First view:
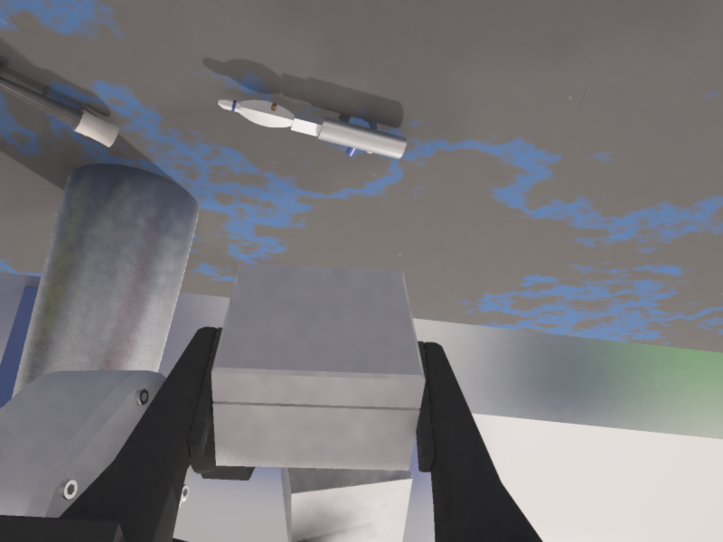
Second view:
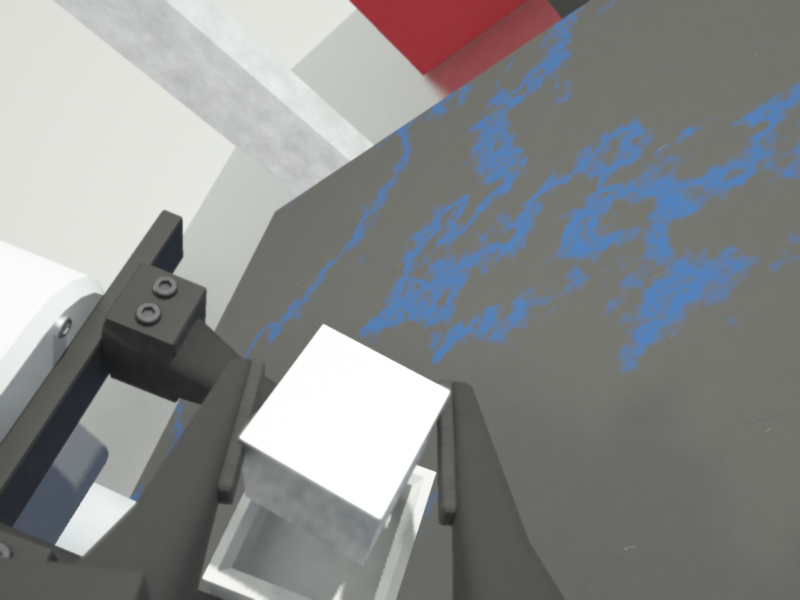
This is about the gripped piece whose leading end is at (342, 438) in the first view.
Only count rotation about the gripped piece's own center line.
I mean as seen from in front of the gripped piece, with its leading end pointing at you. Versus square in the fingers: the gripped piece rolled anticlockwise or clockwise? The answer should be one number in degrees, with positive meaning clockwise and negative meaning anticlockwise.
-24
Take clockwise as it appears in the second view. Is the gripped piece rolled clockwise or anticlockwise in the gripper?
Clockwise
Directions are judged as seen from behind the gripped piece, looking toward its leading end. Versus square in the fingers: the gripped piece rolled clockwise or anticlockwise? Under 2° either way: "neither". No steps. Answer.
Clockwise
